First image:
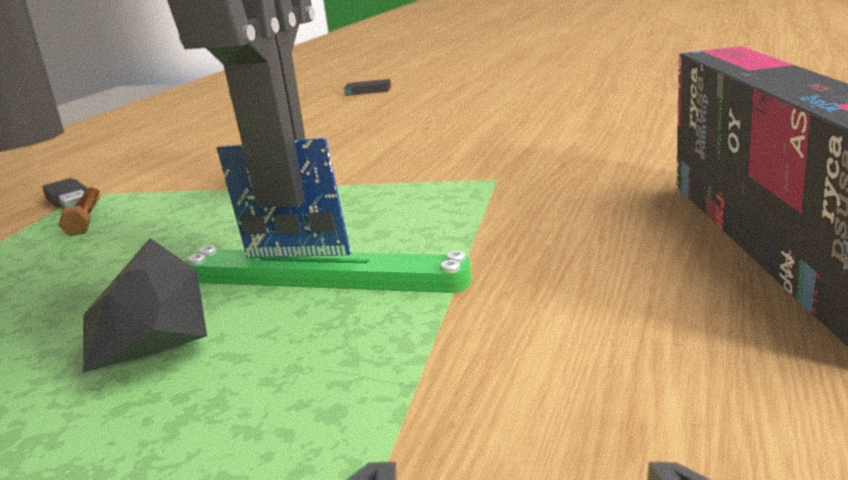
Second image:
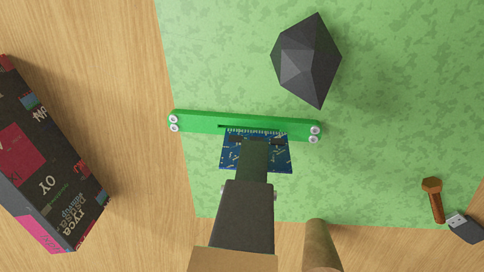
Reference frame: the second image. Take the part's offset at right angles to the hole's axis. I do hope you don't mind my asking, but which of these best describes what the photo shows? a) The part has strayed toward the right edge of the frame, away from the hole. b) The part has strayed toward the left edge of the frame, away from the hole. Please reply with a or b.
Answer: a
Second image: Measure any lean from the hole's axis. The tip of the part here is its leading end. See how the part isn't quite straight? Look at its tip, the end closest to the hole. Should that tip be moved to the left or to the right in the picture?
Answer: Right
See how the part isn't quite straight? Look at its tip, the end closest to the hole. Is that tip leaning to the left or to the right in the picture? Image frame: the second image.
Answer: Left
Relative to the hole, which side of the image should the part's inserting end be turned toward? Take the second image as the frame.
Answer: Right
